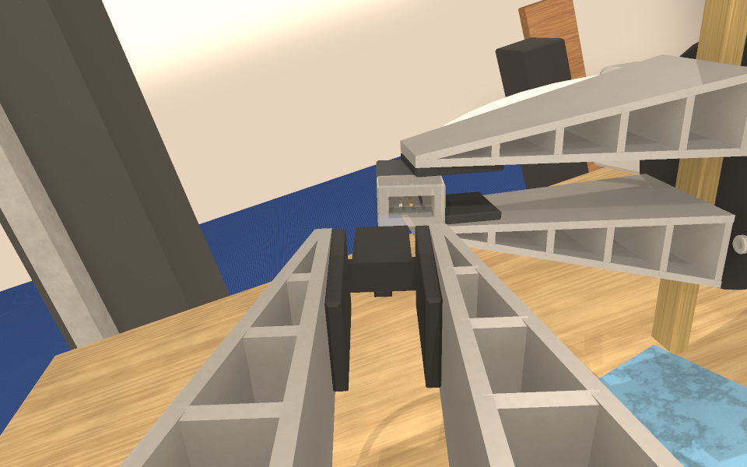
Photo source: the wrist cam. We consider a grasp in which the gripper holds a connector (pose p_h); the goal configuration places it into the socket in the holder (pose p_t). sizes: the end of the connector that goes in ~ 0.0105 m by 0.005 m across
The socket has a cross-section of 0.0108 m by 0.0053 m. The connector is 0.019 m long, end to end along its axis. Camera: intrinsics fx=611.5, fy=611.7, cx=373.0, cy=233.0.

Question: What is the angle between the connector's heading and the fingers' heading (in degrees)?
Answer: 8
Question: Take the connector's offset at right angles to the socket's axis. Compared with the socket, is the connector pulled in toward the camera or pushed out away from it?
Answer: Pulled in
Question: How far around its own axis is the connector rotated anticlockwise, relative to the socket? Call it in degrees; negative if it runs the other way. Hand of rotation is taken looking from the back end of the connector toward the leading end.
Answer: +1
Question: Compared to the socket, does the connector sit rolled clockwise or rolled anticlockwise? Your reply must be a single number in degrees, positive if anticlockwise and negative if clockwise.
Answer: +1
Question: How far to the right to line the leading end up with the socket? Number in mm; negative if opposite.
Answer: +7.2
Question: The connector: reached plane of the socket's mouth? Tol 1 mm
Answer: No
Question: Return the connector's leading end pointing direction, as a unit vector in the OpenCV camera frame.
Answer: [0.01, -0.36, 0.93]
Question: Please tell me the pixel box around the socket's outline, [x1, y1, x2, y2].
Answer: [388, 195, 434, 218]
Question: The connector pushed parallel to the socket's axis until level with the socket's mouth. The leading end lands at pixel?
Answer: (380, 202)
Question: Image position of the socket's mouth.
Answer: (411, 206)
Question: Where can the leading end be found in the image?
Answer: (382, 237)
